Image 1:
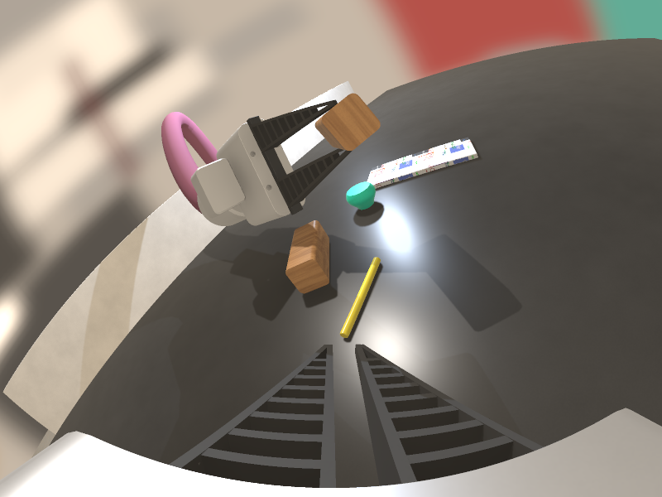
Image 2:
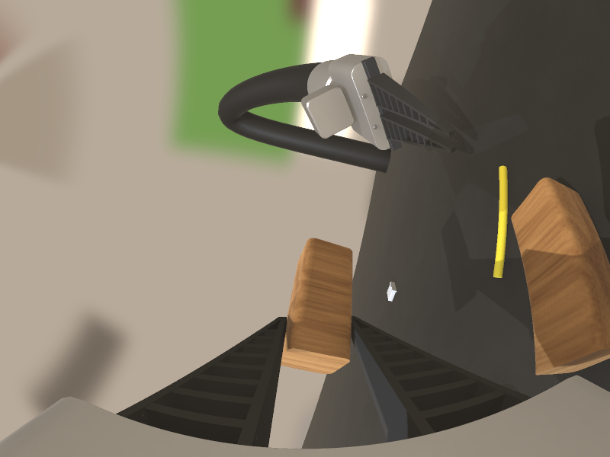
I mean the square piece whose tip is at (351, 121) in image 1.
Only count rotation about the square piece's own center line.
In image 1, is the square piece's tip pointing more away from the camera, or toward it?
Toward
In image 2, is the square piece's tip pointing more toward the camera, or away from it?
Away
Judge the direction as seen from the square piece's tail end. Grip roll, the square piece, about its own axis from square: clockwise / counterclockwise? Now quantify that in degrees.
Clockwise, 17 degrees
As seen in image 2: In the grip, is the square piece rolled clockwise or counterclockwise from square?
Clockwise
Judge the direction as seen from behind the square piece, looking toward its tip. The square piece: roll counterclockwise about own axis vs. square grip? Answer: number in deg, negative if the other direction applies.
-17
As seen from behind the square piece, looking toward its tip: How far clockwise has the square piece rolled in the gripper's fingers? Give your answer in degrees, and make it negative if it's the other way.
17
